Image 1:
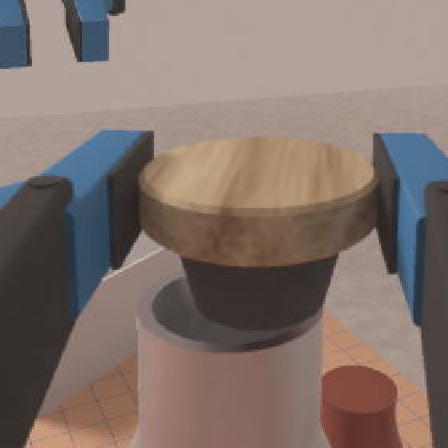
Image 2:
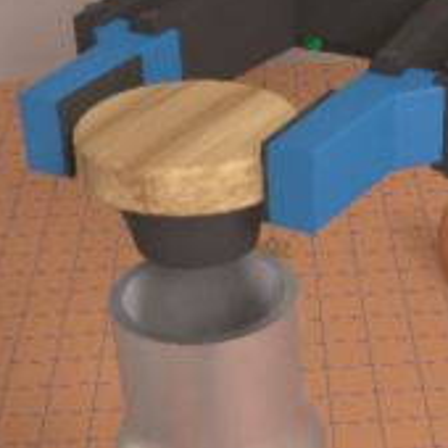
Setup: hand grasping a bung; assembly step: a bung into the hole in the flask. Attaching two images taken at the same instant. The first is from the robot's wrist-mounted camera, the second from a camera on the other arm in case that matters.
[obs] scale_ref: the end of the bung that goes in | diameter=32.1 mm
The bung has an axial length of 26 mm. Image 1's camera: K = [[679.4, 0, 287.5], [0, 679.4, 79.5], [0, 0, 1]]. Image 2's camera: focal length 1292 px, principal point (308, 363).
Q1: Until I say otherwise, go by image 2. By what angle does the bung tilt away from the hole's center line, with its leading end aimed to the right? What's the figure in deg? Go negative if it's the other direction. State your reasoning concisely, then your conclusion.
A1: Leading end at (197, 239)
20 mm back along its center line: (190, 150)
If it were straight, that would be at (187, 150)
The difference has a component of 2.6 px to the right
At about 5.04 px/mm, that's 2.6 / 5.04 = 0.5 mm
Its back end leans asin(0.5 / 20) = 1° that way, so its leading end points to the left
Final answer: -1
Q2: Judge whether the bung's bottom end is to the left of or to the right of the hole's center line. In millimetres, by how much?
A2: left, 0.2 mm
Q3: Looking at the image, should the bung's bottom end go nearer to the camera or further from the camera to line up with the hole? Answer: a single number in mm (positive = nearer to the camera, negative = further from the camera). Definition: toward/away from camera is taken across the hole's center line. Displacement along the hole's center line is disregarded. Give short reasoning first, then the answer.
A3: Image 2: leading end at (197, 239), hole at (203, 291)
Image 1: leading end at (259, 295), hole at (231, 301)
Let g be the gap along the axis, d the offset away from image 2's camera, and s the offset to the right in image 2
s ≈ -0.2 mm
In image 2 it looks 11.1 mm out along the axis: 0.86 g + 0.52 d = 11.1
In image 1 it looks 1.1 mm out along the axis: 0.89 g - 0.4 d - 0.22 s = 1.1
Solving: g = 6.2 mm, d = 11.1 mm
Final answer: 11.1
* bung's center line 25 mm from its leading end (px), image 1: (259, 172)
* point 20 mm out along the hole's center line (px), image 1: (232, 210)
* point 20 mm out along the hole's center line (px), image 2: (194, 204)
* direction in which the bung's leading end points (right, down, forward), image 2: [0.02, 0.83, 0.56]
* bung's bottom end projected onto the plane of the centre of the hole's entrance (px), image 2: (200, 265)
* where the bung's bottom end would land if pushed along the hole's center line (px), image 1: (259, 324)
